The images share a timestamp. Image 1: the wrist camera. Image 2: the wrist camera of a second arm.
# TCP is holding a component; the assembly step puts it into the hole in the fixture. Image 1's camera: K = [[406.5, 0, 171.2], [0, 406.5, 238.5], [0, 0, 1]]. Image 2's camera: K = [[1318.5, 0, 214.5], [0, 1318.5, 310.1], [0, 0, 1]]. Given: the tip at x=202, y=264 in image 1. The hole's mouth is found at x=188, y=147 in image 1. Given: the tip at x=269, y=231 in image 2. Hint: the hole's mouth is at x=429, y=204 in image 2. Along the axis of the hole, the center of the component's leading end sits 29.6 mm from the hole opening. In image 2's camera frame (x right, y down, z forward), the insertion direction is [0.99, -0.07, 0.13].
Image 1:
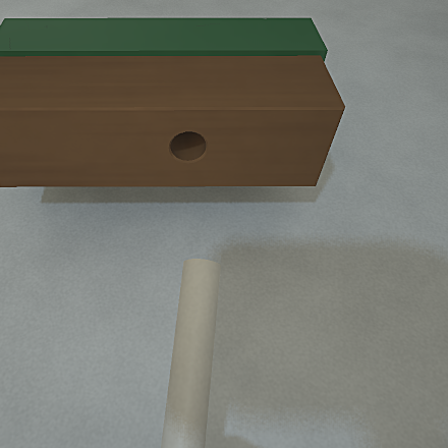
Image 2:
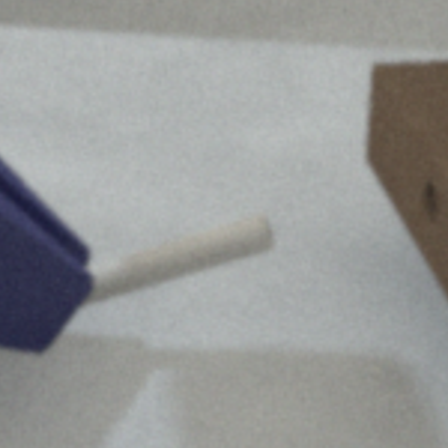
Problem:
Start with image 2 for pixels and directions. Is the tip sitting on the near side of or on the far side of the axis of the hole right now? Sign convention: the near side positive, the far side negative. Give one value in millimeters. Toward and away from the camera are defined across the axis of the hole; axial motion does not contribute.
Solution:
0
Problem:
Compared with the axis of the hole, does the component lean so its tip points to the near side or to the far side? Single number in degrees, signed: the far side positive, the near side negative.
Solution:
-16
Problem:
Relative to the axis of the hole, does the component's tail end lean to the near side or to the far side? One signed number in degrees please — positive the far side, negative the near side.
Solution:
16
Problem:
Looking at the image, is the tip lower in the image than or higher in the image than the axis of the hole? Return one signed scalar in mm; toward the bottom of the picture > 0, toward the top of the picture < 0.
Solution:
3
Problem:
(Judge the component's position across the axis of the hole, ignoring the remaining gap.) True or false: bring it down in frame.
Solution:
False
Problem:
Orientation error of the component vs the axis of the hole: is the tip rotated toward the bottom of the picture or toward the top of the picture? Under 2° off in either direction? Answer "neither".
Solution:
up
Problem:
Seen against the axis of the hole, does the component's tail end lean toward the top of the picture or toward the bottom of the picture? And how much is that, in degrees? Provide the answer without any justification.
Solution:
13° down
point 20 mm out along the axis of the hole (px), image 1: x=191, y=215
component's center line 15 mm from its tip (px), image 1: x=192, y=351
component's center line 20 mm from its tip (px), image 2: x=163, y=263
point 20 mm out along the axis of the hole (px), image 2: x=321, y=211
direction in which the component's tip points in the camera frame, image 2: [0.95, -0.28, -0.16]
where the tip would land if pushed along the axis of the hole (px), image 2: x=431, y=220
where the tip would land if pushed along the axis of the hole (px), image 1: x=195, y=156
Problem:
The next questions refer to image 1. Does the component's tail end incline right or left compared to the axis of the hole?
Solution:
left
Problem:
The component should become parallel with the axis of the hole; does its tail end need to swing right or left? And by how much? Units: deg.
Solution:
9° right
